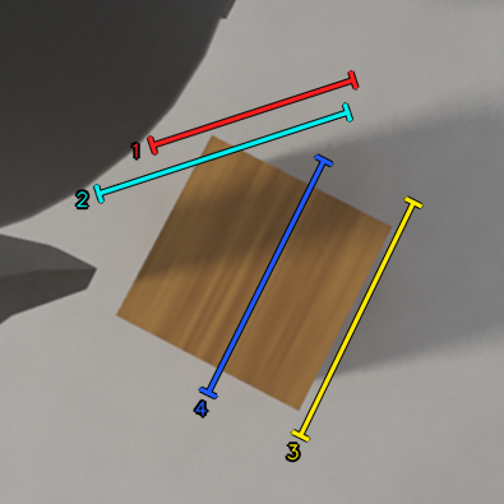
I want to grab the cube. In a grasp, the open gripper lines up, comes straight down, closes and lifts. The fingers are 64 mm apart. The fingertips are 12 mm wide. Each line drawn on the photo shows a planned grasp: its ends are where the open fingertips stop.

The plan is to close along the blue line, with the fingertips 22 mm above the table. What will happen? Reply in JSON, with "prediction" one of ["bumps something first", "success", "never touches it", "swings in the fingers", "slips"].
{"prediction": "success"}
